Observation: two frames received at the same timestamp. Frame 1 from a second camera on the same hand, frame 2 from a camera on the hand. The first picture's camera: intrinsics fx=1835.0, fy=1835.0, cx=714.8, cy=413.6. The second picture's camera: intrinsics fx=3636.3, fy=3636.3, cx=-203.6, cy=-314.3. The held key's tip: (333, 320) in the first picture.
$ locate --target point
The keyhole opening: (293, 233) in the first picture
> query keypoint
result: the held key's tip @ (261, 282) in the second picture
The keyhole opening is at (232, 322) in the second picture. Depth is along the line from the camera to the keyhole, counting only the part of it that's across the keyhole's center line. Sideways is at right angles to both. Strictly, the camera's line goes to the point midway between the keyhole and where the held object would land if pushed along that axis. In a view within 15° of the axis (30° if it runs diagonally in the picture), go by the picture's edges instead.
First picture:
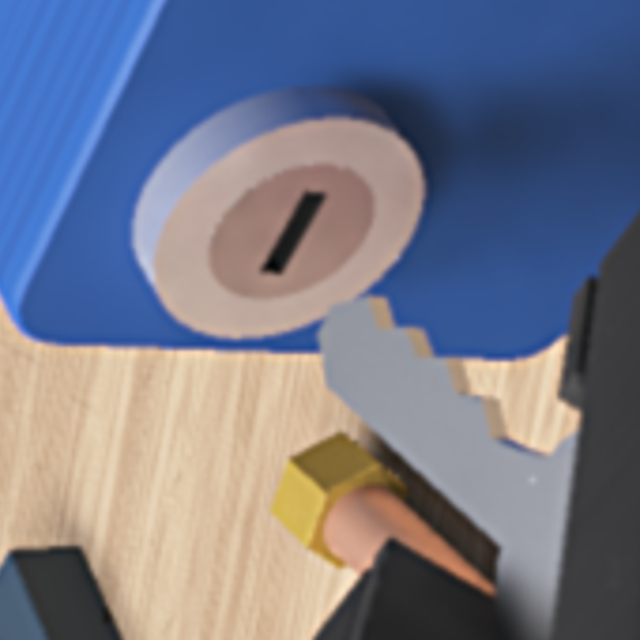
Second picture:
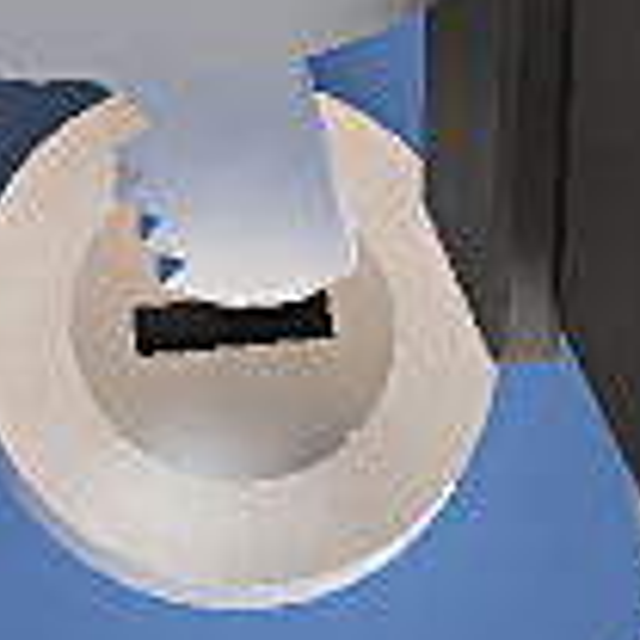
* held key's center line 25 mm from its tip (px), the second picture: (171, 32)
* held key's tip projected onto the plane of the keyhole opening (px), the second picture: (237, 356)
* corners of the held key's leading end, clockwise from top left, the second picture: (230, 263), (290, 257), (293, 302), (233, 307)
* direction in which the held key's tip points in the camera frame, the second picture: [0.23, 0.49, 0.84]
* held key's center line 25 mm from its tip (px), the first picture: (539, 501)
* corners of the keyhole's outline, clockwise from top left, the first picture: (304, 190), (328, 193), (282, 274), (258, 272)
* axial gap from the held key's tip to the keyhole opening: 10.5 mm
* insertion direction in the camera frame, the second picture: [0.01, 0.46, 0.89]

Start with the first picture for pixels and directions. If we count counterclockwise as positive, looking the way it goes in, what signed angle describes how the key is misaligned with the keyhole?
-5°

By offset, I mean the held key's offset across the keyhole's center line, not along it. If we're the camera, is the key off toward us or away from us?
toward us

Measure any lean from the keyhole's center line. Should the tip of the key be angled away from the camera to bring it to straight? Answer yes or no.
no

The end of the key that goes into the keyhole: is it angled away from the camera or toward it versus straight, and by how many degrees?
Away from the camera, 5°

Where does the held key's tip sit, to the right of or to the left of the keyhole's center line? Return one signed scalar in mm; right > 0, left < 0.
-1.0
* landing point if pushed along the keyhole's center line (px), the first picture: (277, 231)
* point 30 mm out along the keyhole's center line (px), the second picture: (310, 76)
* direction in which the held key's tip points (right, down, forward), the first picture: [-0.68, -0.53, 0.50]
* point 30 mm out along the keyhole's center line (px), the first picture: (467, 504)
